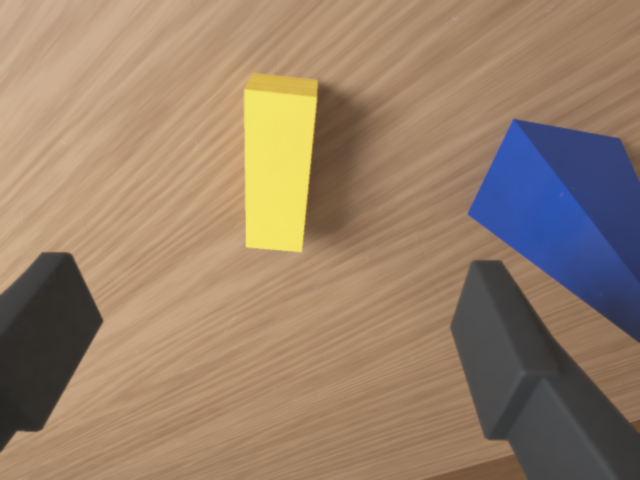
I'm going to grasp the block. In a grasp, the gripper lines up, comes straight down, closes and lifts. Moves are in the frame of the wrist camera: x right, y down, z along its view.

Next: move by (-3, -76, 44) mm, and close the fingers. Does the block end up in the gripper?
No

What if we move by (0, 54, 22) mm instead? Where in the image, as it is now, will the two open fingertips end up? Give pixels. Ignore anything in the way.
(135, 471) and (431, 477)
